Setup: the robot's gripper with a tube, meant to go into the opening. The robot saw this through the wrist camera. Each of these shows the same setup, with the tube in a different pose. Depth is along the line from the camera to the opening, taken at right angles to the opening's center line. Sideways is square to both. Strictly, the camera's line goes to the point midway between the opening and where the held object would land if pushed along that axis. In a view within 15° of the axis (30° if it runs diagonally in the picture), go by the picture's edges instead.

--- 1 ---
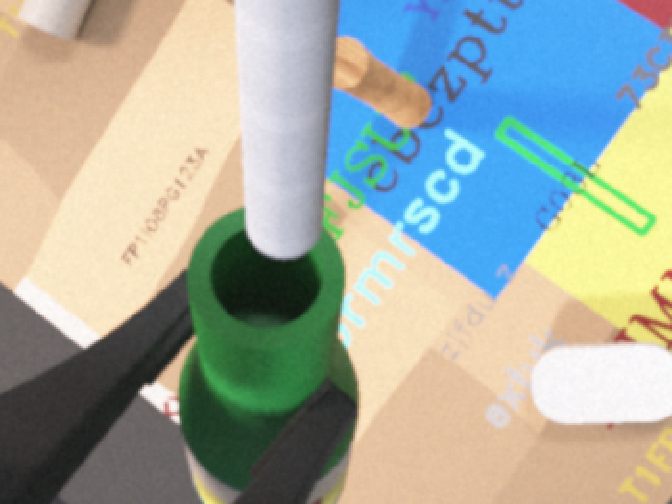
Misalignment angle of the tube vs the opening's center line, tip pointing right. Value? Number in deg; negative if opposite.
0.0
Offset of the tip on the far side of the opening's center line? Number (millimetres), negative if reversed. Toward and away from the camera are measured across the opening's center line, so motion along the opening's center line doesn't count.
-4.6
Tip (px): (284, 223)
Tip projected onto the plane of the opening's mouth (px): (283, 304)

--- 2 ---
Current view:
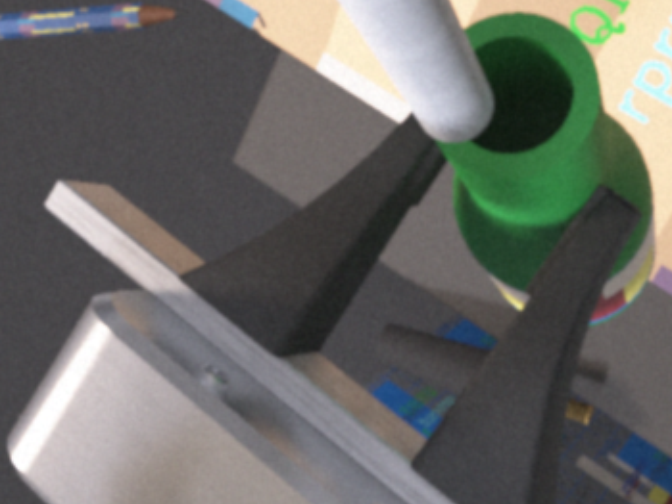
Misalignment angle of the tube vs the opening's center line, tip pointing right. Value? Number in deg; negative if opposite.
0.0
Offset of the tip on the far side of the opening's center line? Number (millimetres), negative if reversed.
-2.0
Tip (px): (455, 106)
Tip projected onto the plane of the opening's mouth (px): (468, 130)

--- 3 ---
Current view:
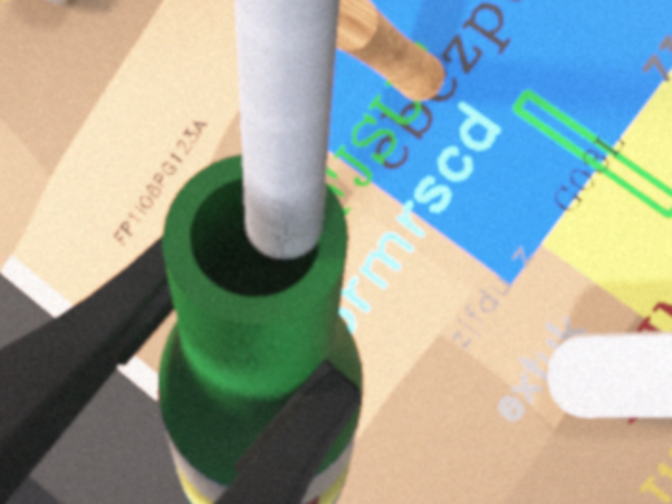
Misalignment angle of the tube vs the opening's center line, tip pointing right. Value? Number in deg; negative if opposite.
0.0
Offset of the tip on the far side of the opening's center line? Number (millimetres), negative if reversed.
1.6
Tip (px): (284, 223)
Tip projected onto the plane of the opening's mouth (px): (284, 223)
